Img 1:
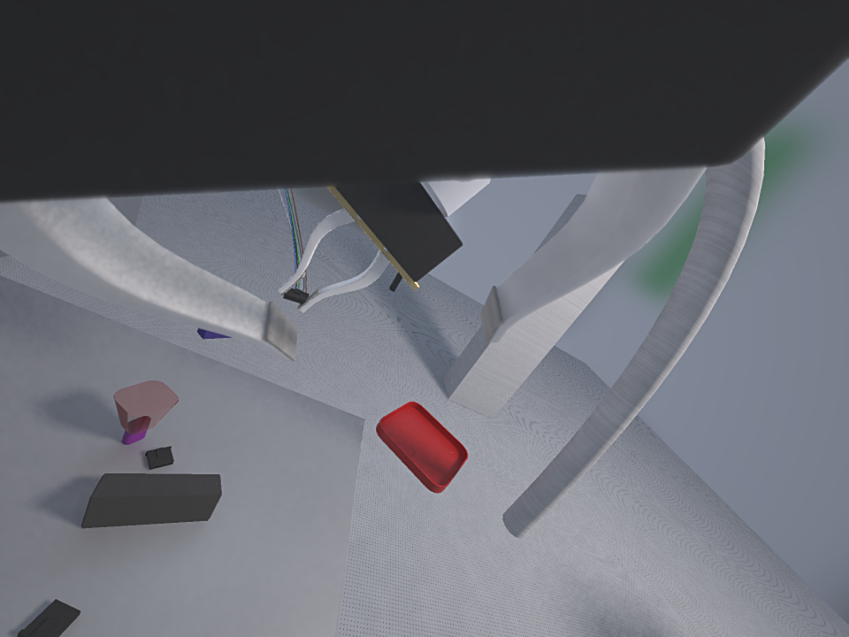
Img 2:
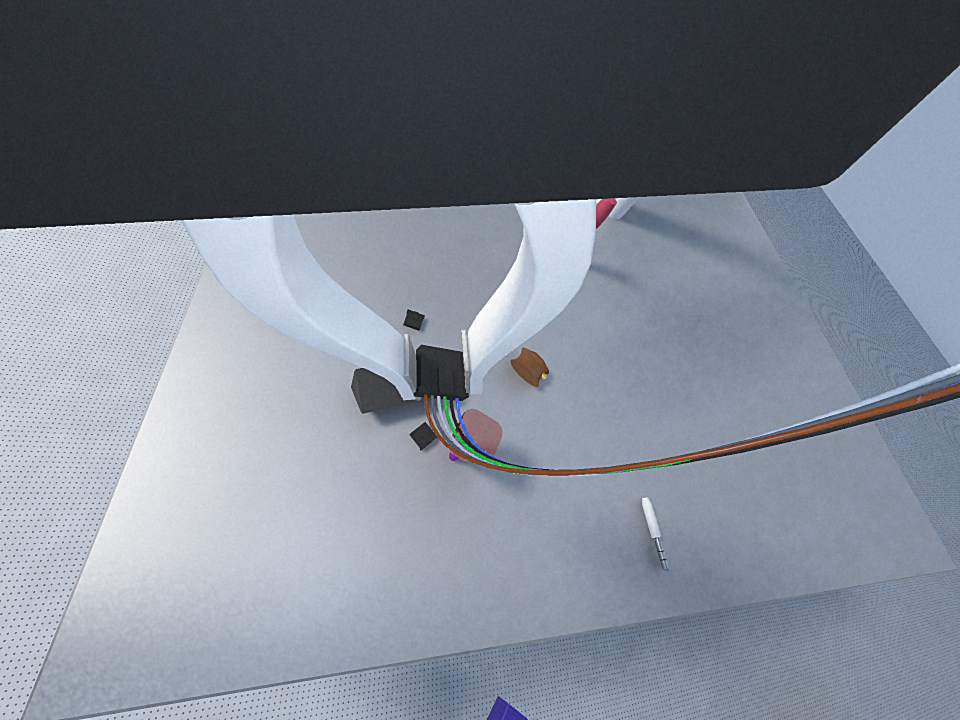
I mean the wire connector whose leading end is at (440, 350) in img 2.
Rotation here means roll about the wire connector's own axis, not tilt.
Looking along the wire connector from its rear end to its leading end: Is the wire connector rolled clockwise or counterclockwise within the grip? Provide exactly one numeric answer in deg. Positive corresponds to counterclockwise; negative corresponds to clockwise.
-29
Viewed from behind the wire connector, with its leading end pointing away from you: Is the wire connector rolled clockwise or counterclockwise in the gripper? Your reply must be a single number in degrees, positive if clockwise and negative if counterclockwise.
+29
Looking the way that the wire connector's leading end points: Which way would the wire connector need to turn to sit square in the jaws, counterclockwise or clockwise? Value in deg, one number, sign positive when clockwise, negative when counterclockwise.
-29
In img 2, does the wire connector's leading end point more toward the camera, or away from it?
away
